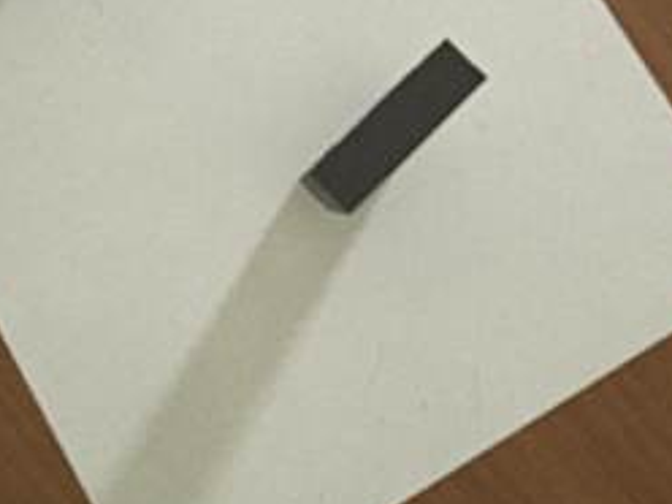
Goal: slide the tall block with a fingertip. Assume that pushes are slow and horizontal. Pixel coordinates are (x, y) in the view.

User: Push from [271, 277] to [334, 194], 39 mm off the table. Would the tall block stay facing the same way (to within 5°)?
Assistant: Yes
